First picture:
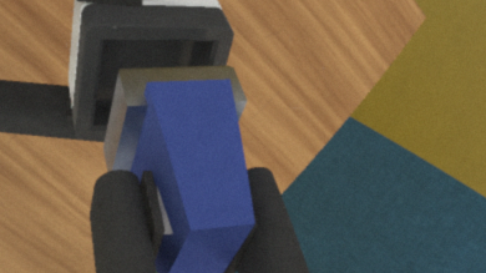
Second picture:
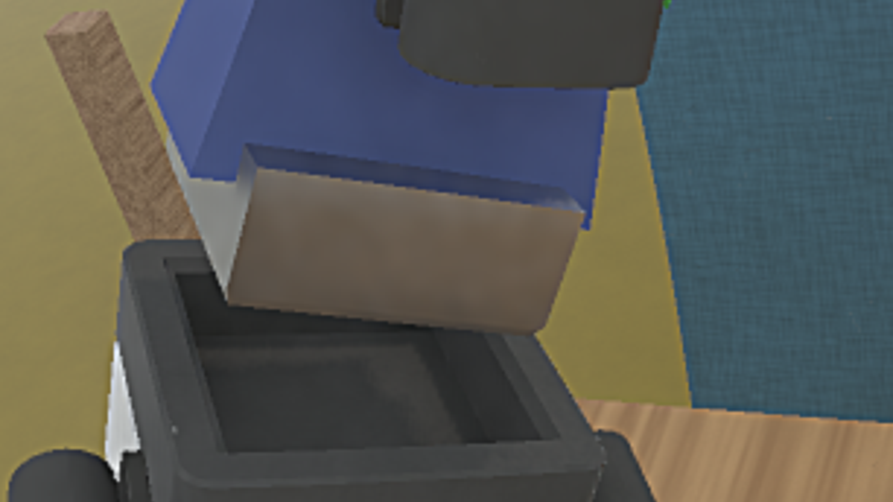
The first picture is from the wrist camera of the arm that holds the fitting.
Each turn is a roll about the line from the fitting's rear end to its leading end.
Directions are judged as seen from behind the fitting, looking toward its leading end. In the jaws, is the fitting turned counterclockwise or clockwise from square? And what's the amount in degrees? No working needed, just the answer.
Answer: 0°
